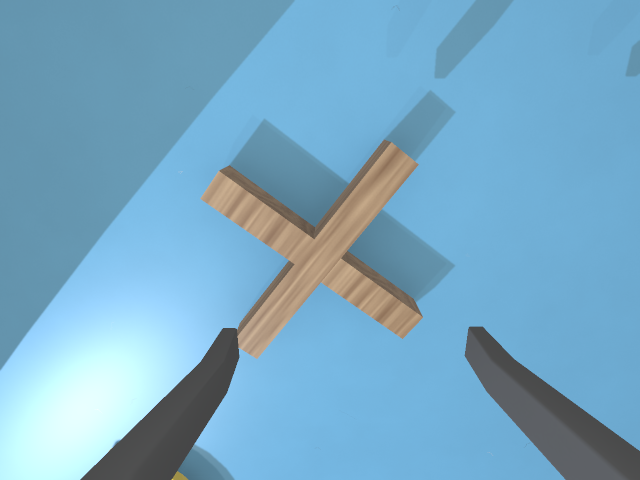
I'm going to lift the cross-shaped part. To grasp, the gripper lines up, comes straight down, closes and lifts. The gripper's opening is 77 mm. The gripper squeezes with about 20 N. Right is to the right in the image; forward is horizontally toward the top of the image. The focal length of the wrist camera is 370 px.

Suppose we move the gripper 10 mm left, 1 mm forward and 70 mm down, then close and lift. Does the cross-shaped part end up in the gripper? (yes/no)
yes
